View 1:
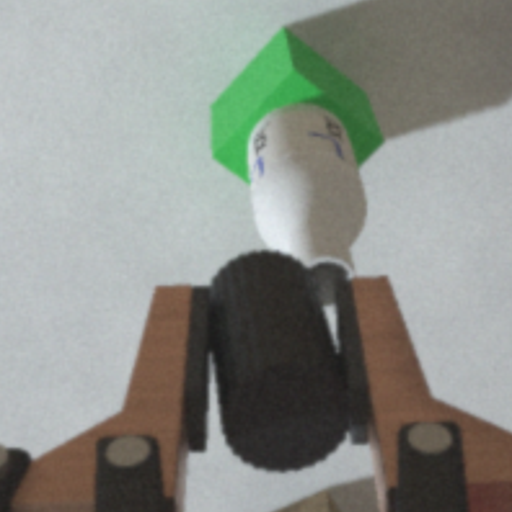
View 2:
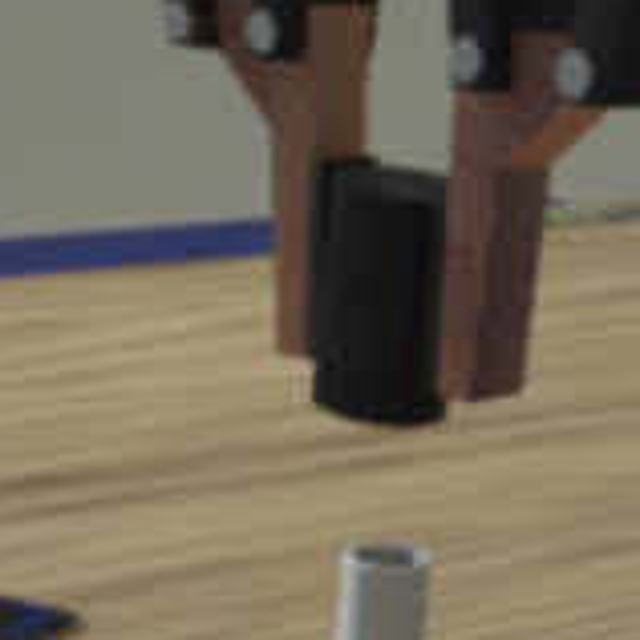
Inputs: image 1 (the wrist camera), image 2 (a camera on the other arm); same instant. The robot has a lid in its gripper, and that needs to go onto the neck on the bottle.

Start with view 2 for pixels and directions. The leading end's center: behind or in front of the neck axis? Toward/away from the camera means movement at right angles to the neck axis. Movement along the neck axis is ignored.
behind
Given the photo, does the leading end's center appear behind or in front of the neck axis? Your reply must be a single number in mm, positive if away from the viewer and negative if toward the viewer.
+12.9
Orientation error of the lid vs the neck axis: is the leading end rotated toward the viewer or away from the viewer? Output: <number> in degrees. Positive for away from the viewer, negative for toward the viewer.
+2
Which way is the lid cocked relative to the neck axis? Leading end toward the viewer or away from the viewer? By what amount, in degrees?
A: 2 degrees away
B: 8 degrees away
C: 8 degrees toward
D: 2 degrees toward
A
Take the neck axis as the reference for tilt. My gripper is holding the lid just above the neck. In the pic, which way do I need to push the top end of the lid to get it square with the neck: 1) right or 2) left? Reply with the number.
2
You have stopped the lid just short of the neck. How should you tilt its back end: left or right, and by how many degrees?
Left, 3°
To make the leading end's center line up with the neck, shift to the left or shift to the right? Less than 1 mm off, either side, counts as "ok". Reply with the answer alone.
right
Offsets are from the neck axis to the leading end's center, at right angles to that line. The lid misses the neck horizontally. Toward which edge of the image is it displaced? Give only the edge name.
left
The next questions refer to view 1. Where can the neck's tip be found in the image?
[326, 284]
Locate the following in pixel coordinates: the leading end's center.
[261, 298]
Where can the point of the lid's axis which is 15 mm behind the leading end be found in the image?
[275, 362]
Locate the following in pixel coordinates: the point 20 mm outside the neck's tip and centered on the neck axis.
[342, 362]
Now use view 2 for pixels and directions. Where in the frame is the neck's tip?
[387, 555]
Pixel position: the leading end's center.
[379, 405]
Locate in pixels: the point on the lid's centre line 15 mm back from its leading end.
[394, 279]
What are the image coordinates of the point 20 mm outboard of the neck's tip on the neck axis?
[401, 386]
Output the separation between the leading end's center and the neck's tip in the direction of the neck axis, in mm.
14.2
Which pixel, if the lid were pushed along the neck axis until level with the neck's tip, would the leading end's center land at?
[370, 520]
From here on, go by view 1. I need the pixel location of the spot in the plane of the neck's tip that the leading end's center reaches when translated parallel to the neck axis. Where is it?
[256, 247]
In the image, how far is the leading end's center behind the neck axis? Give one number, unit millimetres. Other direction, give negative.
-8.6
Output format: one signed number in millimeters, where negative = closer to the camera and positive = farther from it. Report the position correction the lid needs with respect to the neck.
8.6
